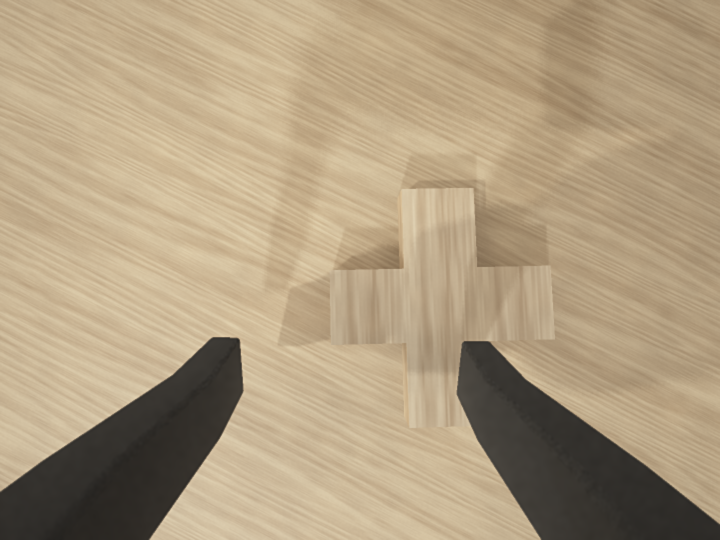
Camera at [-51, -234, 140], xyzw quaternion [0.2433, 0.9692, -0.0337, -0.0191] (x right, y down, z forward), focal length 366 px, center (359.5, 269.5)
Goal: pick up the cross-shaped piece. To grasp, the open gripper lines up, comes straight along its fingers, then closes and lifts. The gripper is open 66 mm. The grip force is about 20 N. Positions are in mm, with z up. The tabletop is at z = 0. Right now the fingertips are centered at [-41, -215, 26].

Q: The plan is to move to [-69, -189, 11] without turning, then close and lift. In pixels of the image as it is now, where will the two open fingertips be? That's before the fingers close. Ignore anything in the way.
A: [363, 386] and [553, 388]

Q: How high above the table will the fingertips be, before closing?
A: 11 mm

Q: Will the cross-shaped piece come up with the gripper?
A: Yes
